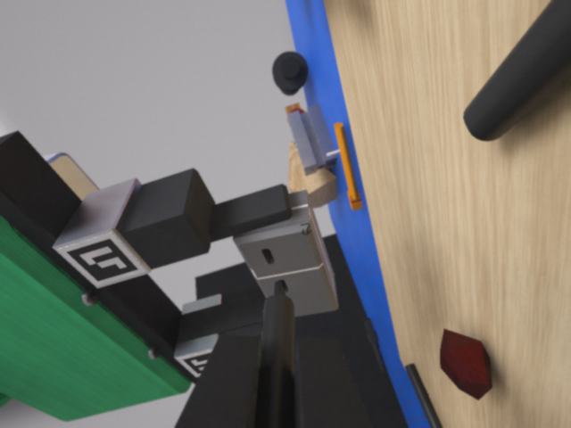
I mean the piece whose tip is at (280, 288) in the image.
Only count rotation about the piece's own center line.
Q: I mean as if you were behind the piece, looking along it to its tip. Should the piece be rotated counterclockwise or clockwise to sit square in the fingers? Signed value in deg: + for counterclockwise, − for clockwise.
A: -16
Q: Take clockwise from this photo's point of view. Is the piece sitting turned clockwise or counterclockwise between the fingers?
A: counterclockwise
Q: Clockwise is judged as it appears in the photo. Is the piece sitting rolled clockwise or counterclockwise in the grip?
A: counterclockwise
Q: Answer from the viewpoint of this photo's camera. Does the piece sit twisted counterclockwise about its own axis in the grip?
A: yes
